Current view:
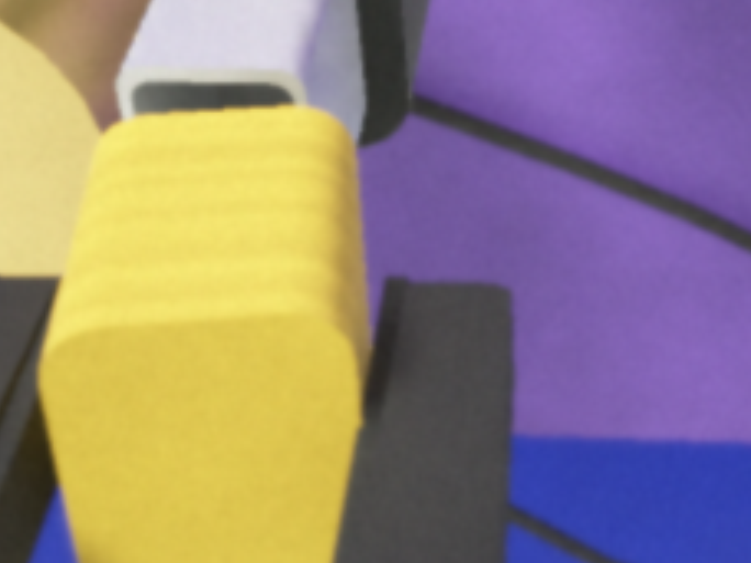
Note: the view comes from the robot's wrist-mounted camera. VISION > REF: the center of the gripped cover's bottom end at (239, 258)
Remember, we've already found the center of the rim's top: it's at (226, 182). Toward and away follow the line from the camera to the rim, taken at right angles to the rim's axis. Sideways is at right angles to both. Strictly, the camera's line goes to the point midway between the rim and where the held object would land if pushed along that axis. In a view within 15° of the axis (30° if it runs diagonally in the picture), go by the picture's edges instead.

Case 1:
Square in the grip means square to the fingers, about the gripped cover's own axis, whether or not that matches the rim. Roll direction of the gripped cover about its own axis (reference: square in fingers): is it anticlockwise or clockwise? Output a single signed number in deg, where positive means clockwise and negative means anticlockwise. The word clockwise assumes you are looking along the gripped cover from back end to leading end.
+0.2
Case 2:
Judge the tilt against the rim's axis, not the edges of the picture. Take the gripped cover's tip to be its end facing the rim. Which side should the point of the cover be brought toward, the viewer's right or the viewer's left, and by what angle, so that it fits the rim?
The viewer's right, 6.5°
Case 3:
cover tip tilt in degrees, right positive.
-6.5
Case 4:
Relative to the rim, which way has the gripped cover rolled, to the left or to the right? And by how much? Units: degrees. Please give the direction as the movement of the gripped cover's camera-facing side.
Right, 0.5 degrees
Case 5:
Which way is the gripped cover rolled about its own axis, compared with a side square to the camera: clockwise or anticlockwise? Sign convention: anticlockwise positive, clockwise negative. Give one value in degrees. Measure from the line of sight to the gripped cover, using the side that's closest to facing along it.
+10.2
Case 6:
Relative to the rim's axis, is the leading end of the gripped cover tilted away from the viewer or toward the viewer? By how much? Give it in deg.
Away, 7.6 degrees
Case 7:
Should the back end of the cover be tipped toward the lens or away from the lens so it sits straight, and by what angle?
Away from the lens, 7.6°
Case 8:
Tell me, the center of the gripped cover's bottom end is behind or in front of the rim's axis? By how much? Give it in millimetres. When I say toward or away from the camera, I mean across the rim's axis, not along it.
In front, 0.9 mm
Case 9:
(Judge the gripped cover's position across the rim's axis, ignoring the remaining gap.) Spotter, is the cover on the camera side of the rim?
Yes
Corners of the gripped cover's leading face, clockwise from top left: (85, 116), (352, 100), (374, 382), (137, 402)
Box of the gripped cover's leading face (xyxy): [85, 100, 374, 402]
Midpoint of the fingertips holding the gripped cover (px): (244, 312)
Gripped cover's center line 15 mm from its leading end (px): (222, 421)
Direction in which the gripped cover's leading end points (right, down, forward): [-0.15, -0.50, 0.86]
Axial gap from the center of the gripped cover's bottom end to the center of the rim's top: 7.7 mm
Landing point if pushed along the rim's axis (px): (262, 181)
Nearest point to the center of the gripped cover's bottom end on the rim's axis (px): (201, 258)
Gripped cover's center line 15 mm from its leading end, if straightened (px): (186, 438)
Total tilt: 10.0 degrees
